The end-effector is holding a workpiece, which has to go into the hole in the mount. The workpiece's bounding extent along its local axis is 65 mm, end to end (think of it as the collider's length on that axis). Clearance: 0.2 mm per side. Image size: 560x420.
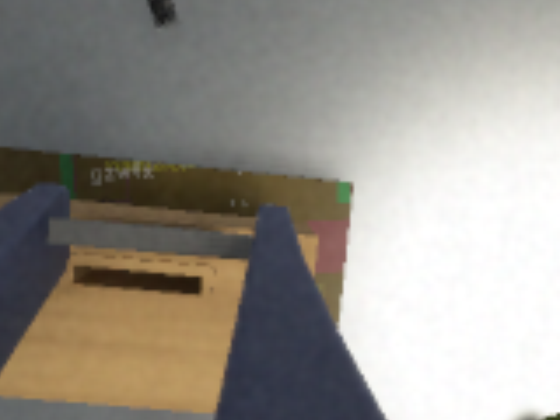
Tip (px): (166, 235)
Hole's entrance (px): (137, 280)
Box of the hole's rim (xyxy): [71, 265, 201, 295]
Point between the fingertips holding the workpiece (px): (163, 234)
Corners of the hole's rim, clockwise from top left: (73, 265), (201, 277), (199, 295), (71, 283)
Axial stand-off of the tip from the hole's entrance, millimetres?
Unclear from nearly end-on: roughly 0 to 14 mm. A look from the side would help.
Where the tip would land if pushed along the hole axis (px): (167, 234)
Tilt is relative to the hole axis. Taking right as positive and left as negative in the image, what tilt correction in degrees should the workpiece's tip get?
4°
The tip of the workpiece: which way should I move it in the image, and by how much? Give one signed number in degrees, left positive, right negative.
-4°
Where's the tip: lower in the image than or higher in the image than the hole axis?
Higher
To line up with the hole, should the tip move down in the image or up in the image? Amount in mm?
8.5 mm down
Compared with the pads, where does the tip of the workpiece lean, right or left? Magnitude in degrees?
6° left
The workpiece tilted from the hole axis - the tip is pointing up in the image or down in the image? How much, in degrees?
4° down
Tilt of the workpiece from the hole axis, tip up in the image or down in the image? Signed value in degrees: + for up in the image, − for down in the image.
-4
